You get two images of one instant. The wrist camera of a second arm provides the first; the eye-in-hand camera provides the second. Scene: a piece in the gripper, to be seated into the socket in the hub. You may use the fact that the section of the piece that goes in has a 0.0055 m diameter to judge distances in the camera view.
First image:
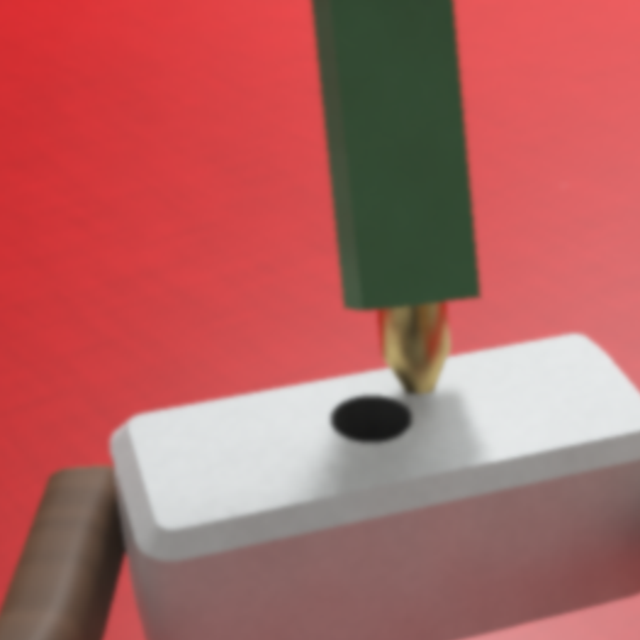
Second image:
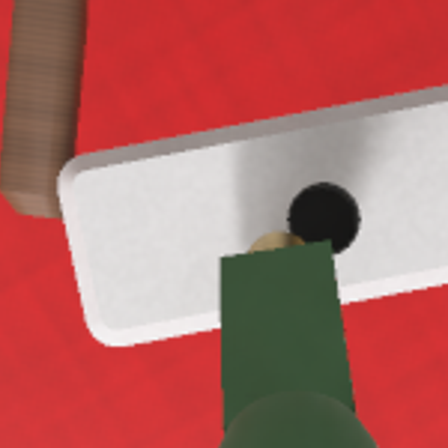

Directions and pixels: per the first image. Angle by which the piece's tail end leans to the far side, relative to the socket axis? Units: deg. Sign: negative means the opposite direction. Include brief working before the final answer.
If it were straight, the piece would be seen about 55° from end-on
It's seen about 82° from end-on
Its tail end leans 82 - 55 = 27° to the far side, so its tip points to the near side
So: 27

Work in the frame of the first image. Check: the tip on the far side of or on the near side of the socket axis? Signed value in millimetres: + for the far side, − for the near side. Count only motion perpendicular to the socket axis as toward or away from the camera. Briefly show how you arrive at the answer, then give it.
Tip at [420, 392], socket at [371, 418]
Gap along the axis ≈ 0.6 mm
Pushed straight in, it lands at [419, 398]
Its miss has a component of 19.7 px to the far side
Scale that way ≈ 7.59 px/mm
Offset = 19.7 / 7.59 = 2.6 mm
So: 2.6

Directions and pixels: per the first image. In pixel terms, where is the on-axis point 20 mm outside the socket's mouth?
[369, 175]

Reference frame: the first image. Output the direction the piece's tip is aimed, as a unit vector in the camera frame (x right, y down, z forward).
[0.10, 0.98, 0.15]

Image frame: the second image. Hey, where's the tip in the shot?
[277, 243]

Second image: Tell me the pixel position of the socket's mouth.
[324, 219]

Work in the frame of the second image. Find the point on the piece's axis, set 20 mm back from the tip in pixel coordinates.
[287, 364]

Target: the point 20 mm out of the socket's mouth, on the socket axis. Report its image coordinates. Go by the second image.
[330, 213]

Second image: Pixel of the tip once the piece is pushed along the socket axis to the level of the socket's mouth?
[277, 243]
